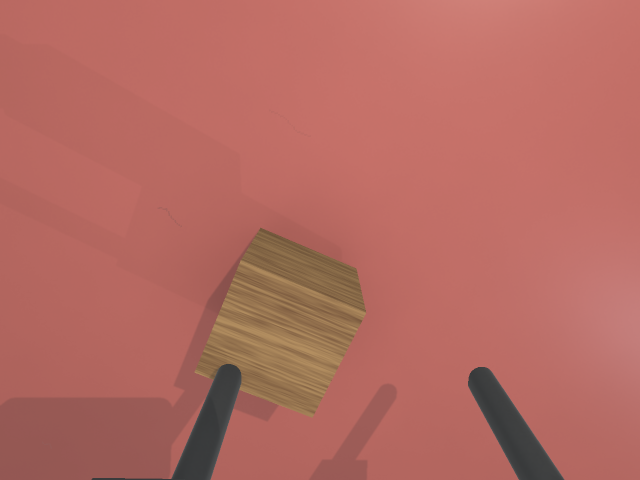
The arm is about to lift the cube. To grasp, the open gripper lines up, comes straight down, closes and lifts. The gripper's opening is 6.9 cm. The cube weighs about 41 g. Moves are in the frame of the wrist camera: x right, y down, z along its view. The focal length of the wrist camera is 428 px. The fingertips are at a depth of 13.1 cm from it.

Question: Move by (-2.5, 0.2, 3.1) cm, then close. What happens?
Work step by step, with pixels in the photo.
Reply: Open fingertips: (191, 356) and (373, 358)
Their height above the table: 1.7 cm
Way in: clear.
The fingers overlap it by 2.4 cm from their tips.
They meet a corner or a slope.
That's too steep for friction to hold.
Answer: It slips out as the fingers close.
